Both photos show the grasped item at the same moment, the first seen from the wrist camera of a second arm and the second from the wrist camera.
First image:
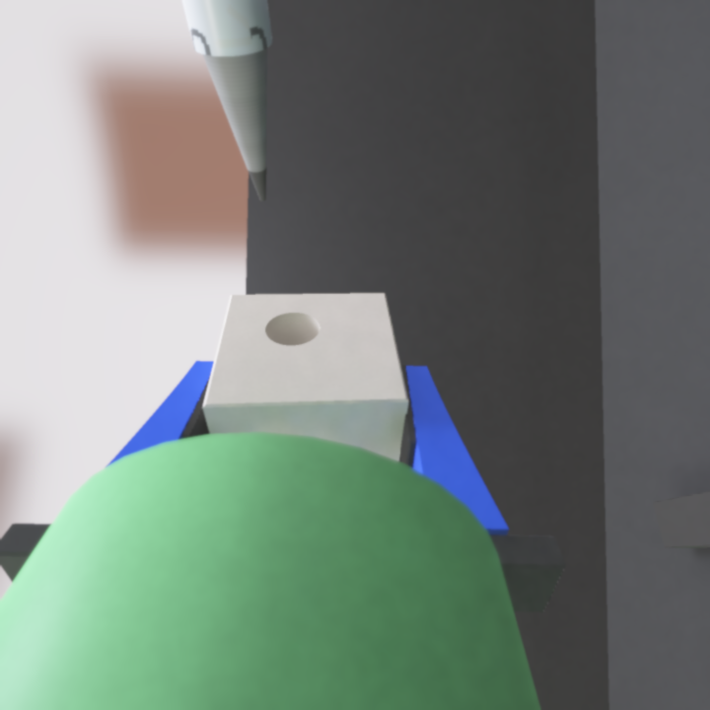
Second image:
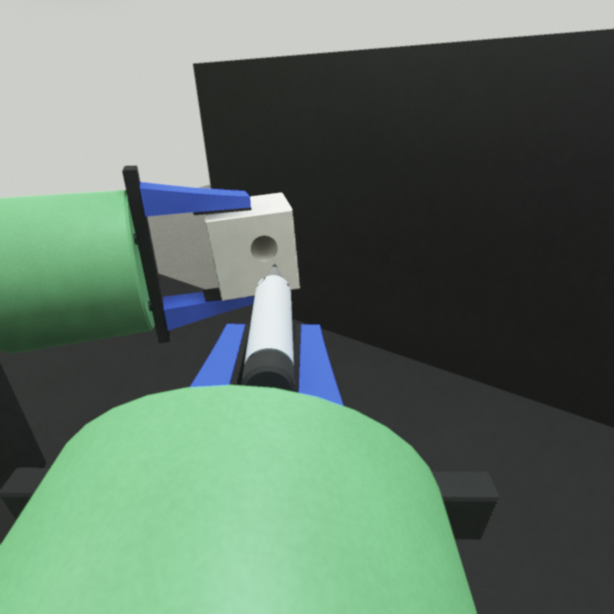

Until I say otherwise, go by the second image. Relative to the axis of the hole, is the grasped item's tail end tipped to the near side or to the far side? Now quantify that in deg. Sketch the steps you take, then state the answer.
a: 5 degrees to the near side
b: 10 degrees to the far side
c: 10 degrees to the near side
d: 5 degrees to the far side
Leading end at (274, 265)
50 mm back along its center line: (271, 319)
If it were straight, that would be at (294, 325)
The difference has a component of 10.7 px to the near side
At about 2.65 px/mm, that's 10.7 / 2.65 = 4.0 mm
Its tail end leans asin(4.0 / 50) = 5° that way, so its leading end points to the far side
Answer: a
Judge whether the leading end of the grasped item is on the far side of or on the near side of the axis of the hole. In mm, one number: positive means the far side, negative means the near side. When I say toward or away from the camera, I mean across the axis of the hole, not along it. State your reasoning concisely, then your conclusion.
The second image: leading end at (274, 265), hole at (264, 248)
The first image: leading end at (263, 199), hole at (292, 328)
Let g be the gap along the axis, d the offset away from the second image's camera, and s the offset to the right in the second image
s ≈ 2.4 mm
In the second image it looks 8.0 mm out along the axis: 0.36 g + 0.93 d - 0.02 s = 8.0
In the first image it looks 27.4 mm out along the axis: 0.79 g + 0.04 d + 0.61 s = 27.4
Solving: g = 33.0 mm, d = -4.1 mm
Answer: -4.1
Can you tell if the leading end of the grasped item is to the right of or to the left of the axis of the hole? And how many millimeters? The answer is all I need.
right, 2.4 mm
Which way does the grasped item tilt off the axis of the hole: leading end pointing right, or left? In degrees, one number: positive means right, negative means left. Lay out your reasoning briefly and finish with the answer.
Leading end at (274, 265)
50 mm back along its center line: (271, 319)
If it were straight, that would be at (294, 325)
The difference has a component of 19.6 px left
At about 3.13 px/mm, that's 19.6 / 3.13 = 6.3 mm
Its tail end leans asin(6.3 / 50) = 7° that way, so its leading end points right
Answer: 7
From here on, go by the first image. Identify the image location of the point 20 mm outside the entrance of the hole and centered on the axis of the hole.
(287, 258)
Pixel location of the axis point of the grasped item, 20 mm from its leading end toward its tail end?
(243, 96)
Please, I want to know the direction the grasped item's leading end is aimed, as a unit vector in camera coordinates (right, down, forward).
[0.02, 0.65, 0.76]
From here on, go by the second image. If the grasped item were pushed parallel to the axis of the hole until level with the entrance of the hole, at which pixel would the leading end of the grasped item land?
(266, 239)
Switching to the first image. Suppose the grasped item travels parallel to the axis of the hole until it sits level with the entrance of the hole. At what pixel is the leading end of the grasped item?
(275, 324)
